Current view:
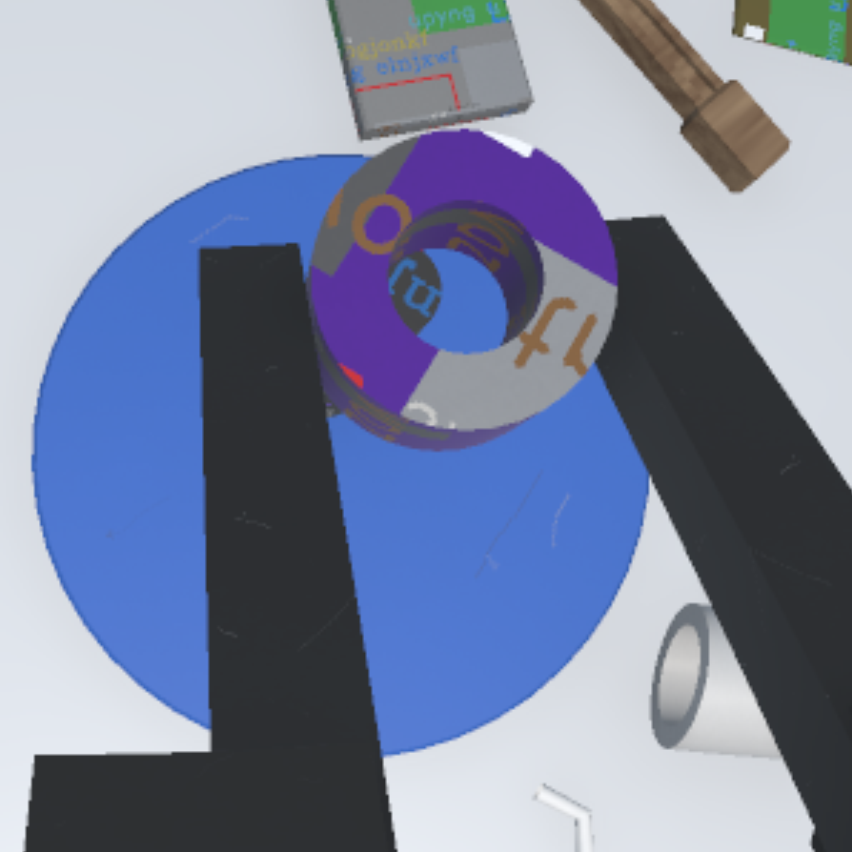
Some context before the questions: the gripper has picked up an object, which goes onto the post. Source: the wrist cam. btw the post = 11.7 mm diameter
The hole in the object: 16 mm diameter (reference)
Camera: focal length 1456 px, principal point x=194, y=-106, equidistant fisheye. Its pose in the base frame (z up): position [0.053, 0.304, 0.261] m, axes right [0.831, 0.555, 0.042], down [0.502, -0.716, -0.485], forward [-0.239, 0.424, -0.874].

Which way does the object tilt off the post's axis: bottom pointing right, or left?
Right
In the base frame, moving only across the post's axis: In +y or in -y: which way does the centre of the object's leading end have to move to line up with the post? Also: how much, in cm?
0.06 cm +y
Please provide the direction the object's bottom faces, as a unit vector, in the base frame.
[0.04, 0.06, -1.00]
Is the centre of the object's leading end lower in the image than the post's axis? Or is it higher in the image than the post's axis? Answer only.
Lower
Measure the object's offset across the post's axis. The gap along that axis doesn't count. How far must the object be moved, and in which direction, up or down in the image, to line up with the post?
3.9 mm up
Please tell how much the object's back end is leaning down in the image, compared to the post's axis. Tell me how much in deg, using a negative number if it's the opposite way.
1
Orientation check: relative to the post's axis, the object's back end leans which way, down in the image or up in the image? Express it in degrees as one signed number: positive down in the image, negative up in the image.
1
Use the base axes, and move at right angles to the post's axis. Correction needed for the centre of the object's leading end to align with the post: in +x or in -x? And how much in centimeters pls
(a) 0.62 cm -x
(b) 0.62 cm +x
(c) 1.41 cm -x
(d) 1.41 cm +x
a
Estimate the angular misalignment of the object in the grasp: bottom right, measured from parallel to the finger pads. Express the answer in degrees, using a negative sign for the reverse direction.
0
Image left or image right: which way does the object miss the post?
Image right
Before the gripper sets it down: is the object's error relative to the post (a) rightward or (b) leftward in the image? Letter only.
a
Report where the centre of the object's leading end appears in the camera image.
x=438, y=315
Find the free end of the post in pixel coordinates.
x=392, y=287
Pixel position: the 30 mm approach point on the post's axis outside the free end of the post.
x=444, y=214
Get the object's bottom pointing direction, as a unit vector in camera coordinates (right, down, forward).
[0.02, 0.46, 0.89]
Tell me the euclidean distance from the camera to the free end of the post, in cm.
17.0 cm
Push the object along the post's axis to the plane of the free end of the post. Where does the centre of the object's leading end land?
x=434, y=319
